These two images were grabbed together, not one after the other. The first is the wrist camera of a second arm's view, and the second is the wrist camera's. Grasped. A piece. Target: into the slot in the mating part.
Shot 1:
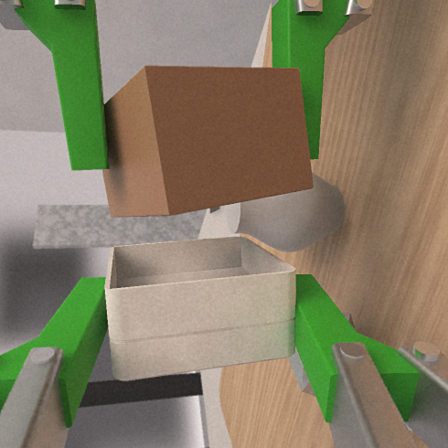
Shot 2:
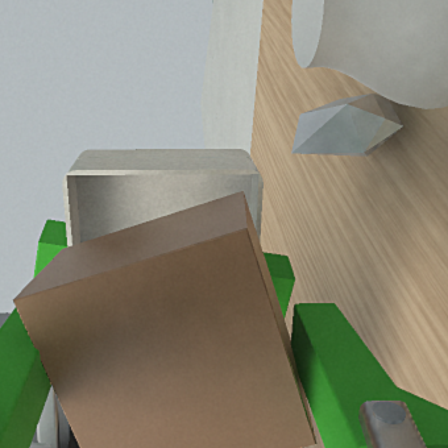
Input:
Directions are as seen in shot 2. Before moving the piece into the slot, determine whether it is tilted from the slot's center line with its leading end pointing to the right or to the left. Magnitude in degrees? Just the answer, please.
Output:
Right, 6°
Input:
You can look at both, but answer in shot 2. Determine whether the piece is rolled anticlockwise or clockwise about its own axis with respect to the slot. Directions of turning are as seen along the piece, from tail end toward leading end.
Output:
Anticlockwise
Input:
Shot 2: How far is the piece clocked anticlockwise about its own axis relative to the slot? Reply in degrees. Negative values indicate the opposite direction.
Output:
19
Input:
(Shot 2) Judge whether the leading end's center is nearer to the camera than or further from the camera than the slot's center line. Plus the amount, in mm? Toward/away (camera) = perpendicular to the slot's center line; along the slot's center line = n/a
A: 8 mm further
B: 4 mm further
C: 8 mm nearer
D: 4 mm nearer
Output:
B
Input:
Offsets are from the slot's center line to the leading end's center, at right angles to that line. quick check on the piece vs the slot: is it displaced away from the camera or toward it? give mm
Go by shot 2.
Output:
away from the camera, 4 mm
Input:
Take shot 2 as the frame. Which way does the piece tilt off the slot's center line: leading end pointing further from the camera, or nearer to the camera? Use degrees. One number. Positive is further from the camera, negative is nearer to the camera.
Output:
5
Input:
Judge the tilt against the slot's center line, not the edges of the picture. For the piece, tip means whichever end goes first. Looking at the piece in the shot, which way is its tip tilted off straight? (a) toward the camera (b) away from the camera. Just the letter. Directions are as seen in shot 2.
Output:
b
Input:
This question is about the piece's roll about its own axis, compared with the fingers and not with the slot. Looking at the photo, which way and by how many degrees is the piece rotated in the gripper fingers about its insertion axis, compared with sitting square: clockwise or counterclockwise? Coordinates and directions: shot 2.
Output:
counterclockwise, 19°
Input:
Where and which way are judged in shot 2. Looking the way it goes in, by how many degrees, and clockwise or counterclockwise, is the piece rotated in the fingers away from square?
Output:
It's rotated 19° counterclockwise away from square.
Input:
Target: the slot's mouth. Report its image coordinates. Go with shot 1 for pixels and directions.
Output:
[190, 256]
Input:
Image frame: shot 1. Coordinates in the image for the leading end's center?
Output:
[204, 204]
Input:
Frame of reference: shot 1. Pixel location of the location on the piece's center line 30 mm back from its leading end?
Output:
[188, 98]
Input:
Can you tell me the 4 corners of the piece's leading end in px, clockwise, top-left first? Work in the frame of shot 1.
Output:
[110, 217], [225, 197], [313, 188], [169, 216]
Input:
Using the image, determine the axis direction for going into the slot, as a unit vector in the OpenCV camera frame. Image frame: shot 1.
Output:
[0.04, 0.98, 0.18]
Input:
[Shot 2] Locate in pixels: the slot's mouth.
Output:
[164, 262]
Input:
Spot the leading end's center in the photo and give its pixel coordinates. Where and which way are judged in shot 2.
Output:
[182, 305]
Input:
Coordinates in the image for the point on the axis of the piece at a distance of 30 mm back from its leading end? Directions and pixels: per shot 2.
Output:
[168, 369]
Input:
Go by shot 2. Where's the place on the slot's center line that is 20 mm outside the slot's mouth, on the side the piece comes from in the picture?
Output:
[162, 298]
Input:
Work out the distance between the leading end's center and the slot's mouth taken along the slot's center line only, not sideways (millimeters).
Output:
16 mm
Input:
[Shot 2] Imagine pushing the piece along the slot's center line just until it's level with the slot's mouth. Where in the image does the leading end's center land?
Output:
[181, 275]
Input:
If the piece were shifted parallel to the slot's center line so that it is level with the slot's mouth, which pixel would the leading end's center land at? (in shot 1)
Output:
[206, 258]
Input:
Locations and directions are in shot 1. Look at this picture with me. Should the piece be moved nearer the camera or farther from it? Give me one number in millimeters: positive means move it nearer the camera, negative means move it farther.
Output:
-3 mm
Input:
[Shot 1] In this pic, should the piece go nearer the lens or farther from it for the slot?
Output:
Farther
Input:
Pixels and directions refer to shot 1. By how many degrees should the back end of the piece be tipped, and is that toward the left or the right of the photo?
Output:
6°, toward the right.
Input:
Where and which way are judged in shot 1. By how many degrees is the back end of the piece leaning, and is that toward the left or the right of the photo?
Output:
6°, toward the left.
